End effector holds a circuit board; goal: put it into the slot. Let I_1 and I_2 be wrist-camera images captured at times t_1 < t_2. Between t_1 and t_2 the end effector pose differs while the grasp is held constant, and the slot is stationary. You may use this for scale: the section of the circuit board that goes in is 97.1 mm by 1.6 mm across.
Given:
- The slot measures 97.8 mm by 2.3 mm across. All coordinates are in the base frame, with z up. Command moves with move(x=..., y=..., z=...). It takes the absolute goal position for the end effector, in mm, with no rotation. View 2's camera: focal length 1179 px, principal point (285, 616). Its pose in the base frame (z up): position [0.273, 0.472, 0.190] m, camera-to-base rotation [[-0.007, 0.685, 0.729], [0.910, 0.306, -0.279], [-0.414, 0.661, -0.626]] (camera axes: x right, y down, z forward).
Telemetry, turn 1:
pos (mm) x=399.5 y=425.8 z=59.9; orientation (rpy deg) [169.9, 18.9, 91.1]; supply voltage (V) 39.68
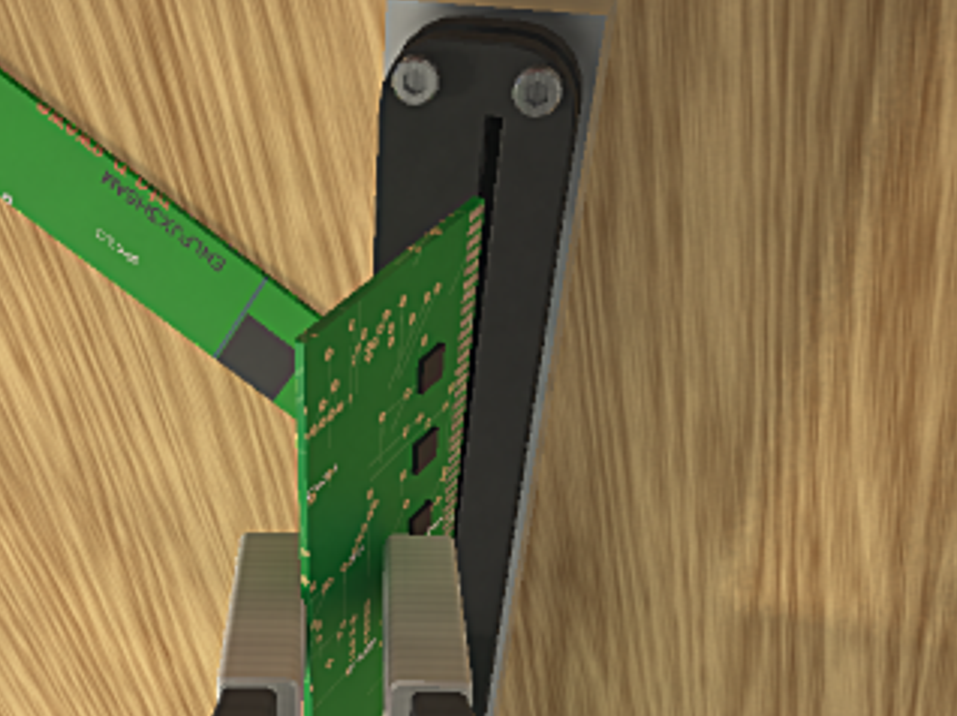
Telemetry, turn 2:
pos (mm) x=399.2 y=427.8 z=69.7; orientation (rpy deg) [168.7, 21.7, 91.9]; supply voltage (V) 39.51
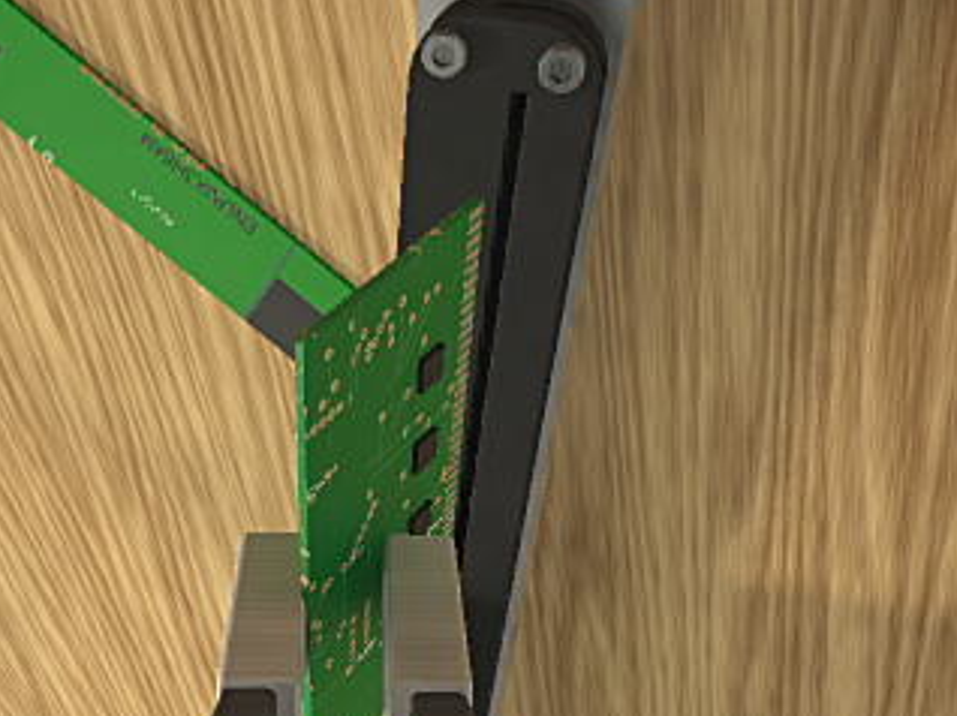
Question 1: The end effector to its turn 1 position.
move(x=399.5, y=425.8, z=59.9)
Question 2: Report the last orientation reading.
[168.7, 21.7, 91.9]
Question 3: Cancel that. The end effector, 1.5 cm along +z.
move(x=399.2, y=427.8, z=84.7)
